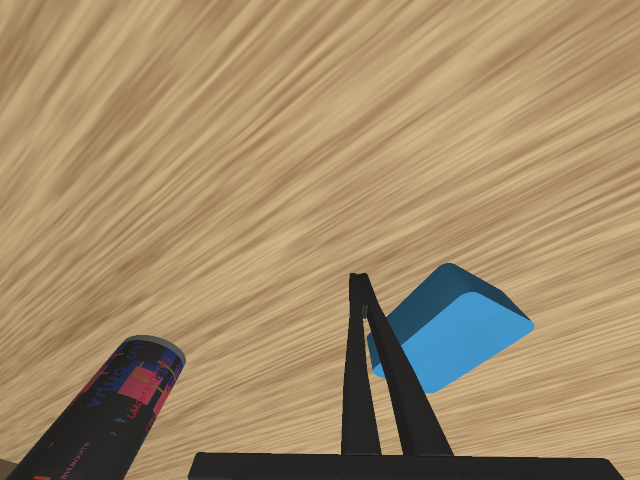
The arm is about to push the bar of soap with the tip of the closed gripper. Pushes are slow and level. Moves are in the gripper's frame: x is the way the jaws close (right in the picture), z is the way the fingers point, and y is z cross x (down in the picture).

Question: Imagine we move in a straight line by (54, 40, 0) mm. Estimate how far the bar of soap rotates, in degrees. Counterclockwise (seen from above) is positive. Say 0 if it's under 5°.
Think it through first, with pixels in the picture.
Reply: The push goes from (357, 279) to (427, 322).
In the picture, it goes mostly right.
The center of mass is at (438, 333). Projected to the push's height, it's at (432, 323).
The push's line passes through the center of mass.
Pushing right, through the center of mass, slides it with almost no turn.
Answer: 0

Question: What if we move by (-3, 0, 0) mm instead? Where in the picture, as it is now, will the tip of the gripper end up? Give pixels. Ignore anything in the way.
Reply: (352, 279)
